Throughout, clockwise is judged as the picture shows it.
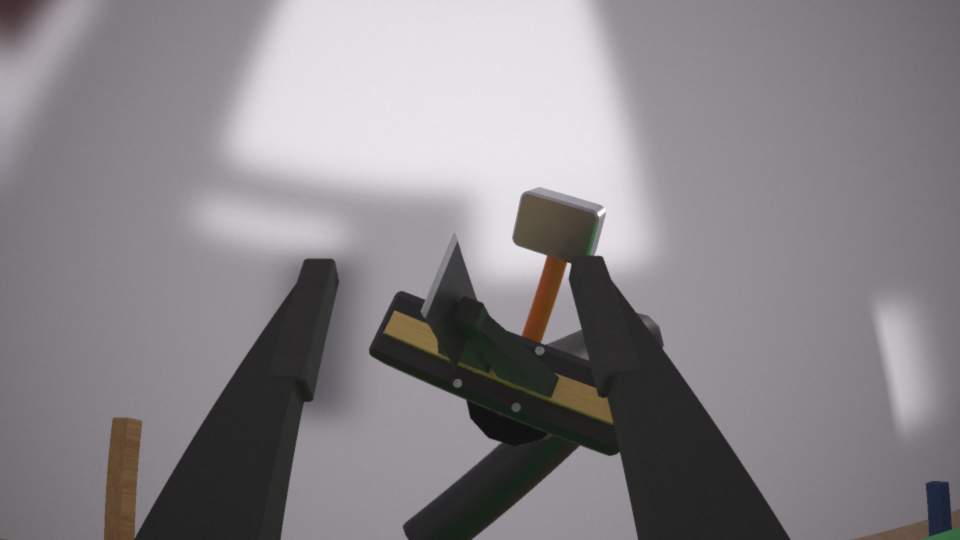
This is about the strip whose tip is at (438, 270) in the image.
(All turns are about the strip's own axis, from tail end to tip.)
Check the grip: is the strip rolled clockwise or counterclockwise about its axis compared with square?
counterclockwise
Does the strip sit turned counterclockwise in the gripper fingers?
yes
